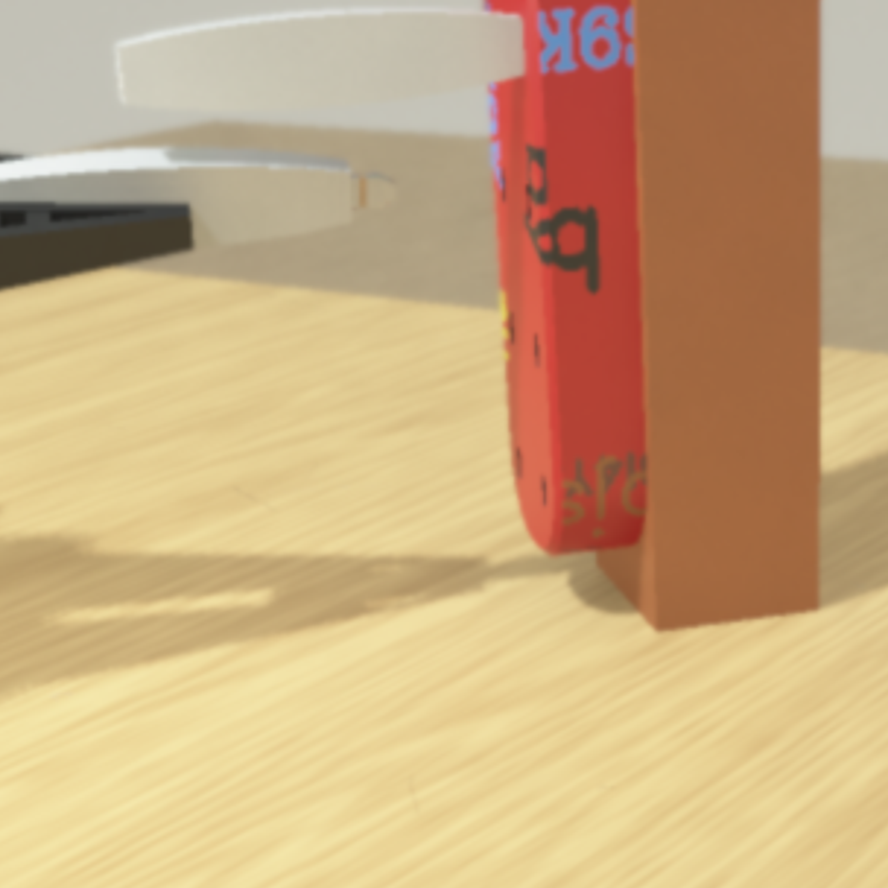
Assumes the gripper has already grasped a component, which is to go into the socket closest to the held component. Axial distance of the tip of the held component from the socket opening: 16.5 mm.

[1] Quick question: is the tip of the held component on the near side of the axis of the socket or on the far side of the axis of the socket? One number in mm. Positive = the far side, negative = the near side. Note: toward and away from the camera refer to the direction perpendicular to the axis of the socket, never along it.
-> 1.5
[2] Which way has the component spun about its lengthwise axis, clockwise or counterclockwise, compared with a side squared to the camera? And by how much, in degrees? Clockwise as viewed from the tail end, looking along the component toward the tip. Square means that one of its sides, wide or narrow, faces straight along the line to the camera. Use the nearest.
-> Unclear from this view: somewhere between 42° clockwise and 0°. I'd look again from closer, or from another side.
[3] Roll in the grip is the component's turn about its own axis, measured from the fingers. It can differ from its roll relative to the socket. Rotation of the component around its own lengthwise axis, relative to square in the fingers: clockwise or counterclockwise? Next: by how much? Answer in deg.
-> Hard to tell from this view: somewhere between 16° clockwise and 25° counterclockwise. I'd look again from closer, or from another side.
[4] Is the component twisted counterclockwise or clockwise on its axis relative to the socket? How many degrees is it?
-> Unclear from this view: somewhere between 46° clockwise and 4° clockwise. I'd look again from closer, or from another side.
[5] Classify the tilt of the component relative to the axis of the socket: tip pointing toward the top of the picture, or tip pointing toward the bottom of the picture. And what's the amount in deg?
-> 3° down
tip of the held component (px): (395, 189)
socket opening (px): (528, 202)
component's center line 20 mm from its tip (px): (234, 195)
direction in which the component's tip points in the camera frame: [0.98, -0.10, 0.18]
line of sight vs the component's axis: 83°
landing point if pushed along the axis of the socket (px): (524, 178)
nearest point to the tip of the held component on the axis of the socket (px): (400, 213)
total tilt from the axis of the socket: 4°
